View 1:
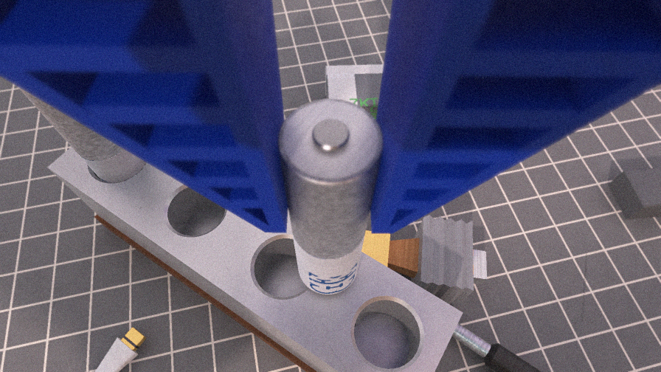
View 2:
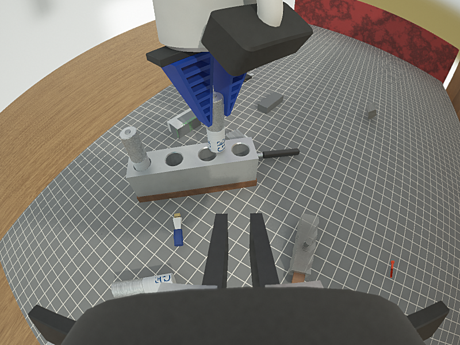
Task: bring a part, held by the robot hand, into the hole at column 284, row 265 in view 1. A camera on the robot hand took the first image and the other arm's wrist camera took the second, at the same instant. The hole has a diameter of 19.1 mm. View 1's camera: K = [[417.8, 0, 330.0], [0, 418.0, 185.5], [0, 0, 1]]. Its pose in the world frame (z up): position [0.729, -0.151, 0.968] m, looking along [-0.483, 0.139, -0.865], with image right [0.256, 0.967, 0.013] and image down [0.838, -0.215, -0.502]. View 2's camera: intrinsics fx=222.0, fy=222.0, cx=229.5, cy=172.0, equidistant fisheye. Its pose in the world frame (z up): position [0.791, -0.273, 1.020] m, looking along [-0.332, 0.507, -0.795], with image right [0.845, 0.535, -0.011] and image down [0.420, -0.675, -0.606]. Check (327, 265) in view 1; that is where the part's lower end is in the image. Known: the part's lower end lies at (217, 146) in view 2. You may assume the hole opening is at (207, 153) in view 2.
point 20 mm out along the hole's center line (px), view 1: (278, 240)
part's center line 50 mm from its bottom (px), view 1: (329, 182)
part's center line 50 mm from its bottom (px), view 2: (214, 109)
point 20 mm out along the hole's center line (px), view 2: (205, 140)
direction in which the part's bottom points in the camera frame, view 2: [0.01, 0.61, 0.80]
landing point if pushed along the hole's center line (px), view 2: (217, 147)
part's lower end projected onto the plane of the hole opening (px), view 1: (327, 266)
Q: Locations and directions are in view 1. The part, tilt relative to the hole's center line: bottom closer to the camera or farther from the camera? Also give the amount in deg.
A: 0 deg
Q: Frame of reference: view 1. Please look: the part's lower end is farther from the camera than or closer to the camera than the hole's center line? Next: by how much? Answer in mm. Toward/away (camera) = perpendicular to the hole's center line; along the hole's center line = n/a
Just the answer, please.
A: closer, 2.2 mm
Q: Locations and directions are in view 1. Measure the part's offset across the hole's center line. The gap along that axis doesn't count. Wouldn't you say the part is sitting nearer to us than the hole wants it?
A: Yes
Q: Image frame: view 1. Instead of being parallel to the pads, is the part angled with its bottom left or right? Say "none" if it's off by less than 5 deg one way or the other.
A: none
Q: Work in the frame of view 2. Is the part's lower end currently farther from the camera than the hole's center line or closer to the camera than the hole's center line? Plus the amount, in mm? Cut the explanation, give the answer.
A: farther, 7.5 mm
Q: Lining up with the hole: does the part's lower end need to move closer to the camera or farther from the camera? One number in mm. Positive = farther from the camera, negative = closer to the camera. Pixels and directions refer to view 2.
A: -7.5
